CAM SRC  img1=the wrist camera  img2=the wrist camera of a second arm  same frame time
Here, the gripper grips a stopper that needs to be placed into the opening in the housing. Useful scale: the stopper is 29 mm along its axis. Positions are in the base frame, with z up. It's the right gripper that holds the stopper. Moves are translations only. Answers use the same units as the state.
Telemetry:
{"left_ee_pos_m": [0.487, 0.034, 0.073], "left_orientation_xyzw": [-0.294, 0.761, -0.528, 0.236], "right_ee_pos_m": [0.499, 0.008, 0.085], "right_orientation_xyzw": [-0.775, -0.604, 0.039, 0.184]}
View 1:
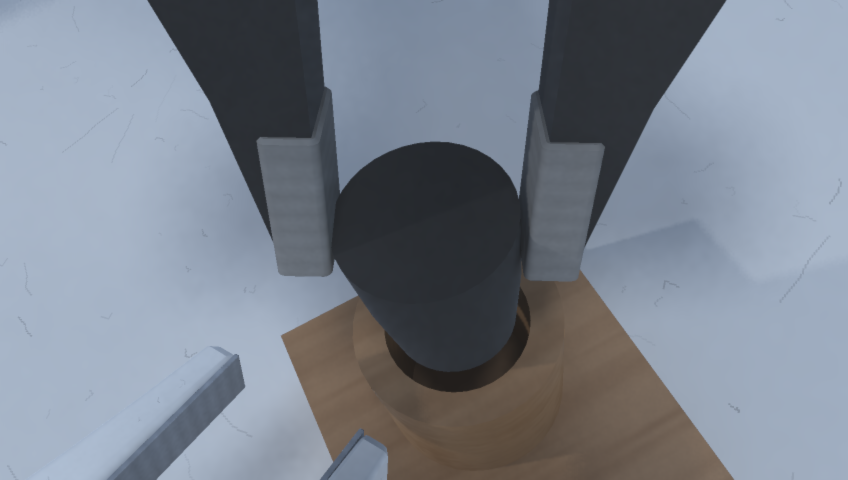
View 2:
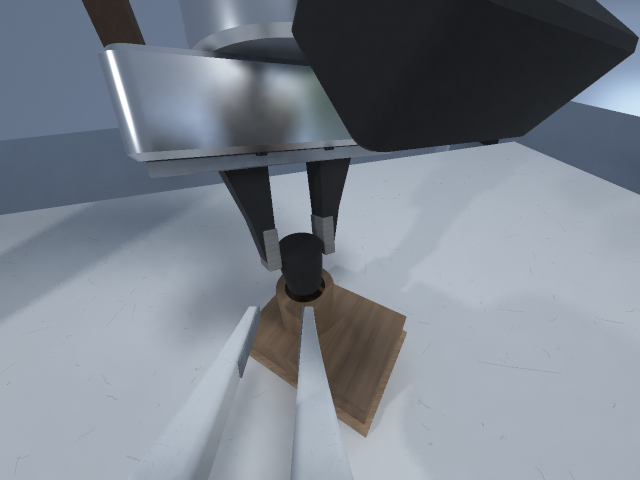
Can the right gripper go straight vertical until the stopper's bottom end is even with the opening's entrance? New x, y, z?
[0.499, 0.008, 0.082]
